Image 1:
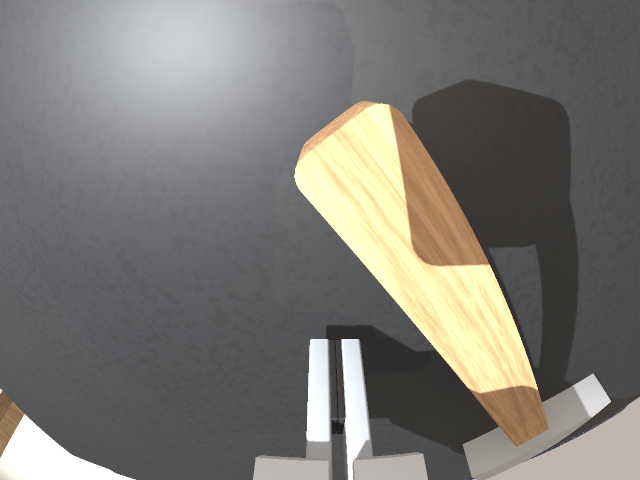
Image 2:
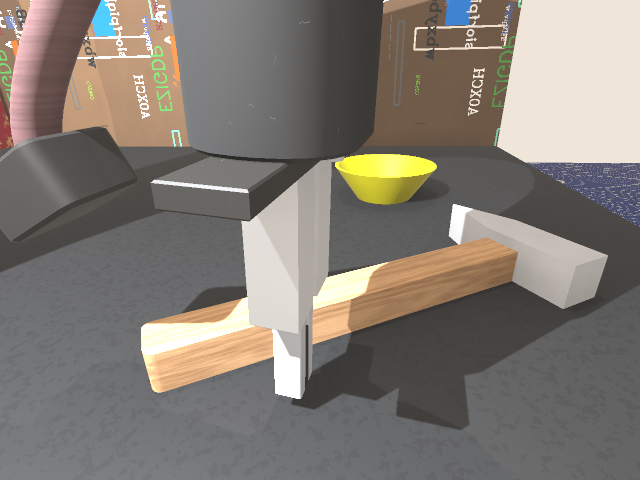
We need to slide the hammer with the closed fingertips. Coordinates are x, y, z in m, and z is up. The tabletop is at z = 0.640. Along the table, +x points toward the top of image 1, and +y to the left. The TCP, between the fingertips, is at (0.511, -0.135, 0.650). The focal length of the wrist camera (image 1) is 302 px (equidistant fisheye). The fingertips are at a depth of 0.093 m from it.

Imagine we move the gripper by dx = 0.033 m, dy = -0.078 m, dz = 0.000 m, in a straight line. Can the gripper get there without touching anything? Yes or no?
No

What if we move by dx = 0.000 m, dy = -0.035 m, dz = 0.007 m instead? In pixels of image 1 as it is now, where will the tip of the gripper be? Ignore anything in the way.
(442, 359)

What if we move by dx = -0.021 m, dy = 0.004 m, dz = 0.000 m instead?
(322, 386)
